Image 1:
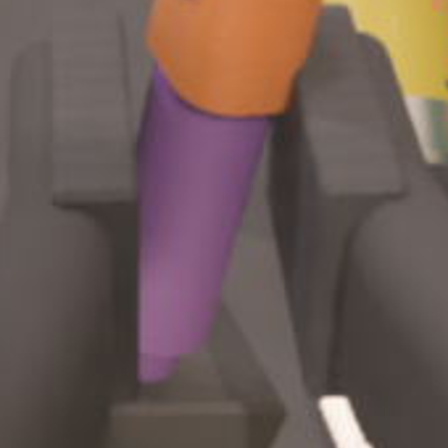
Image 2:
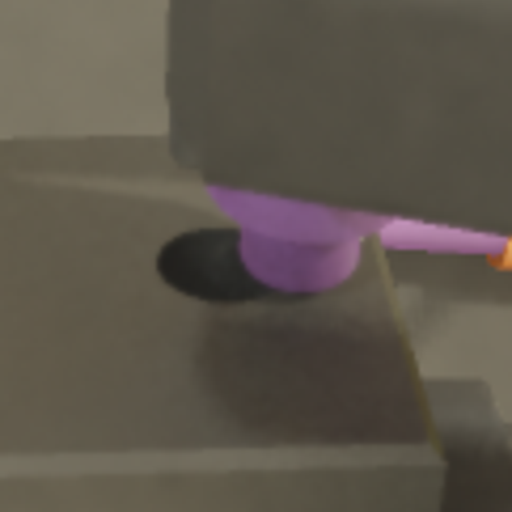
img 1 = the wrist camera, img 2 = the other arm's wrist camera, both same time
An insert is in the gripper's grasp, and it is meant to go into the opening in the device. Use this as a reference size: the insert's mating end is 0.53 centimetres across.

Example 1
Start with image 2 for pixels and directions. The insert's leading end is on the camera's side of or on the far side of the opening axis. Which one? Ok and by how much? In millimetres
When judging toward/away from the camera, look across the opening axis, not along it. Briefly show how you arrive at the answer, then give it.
Image 2: tip at (298, 254), opening at (222, 264)
Image 1: tip at (143, 360), opening at (137, 345)
Let g be the gap along the axis, d the offset away from image 2's camera, and s the offset to the right in image 2
s ≈ 3.4 mm
In image 2 it looks 0.6 mm out along the axis: 0.83 g + 0.56 d - 0.01 s = 0.6
In image 1 it looks 0.9 mm across the axis (right is positive): 0.9 d + 0.43 s = 0.9
Solving: g = 1.2 mm, d = -0.6 mm
=> Camera's side, 0.6 mm
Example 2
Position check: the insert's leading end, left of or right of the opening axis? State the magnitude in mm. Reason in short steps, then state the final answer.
Tip at (298, 254), opening at (222, 264)
Gap along the axis ≈ 1.2 mm
Pushed straight in, it lands at (296, 276)
Its miss has a component of 74.4 px right
Scale that way ≈ 22.05 px/mm
Offset = 74.4 / 22.05 = 3.4 mm
=> Right, 3.4 mm
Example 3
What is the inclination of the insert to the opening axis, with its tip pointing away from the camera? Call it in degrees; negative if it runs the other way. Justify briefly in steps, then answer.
Tip at (298, 254)
10 mm back along its center line: (320, 79)
If it were straight, that would be at (315, 61)
The difference has a component of 16.1 px towards the camera
At about 11.9 px/mm, that's 16.1 / 11.9 = 1.4 mm
Its rear end leans asin(1.4 / 10) = 8° that way, so its tip points away from the camera
=> 8
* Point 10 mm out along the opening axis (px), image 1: (174, 256)
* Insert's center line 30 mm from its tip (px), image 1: (218, 69)
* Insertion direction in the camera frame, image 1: [-0.29, 0.84, 0.46]
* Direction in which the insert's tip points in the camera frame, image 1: [-0.16, 0.84, 0.51]
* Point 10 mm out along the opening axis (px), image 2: (235, 74)
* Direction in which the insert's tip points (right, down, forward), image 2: [0.02, 0.69, 0.73]
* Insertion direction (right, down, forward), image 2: [0.02, 0.78, 0.62]
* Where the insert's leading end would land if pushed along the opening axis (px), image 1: (138, 370)
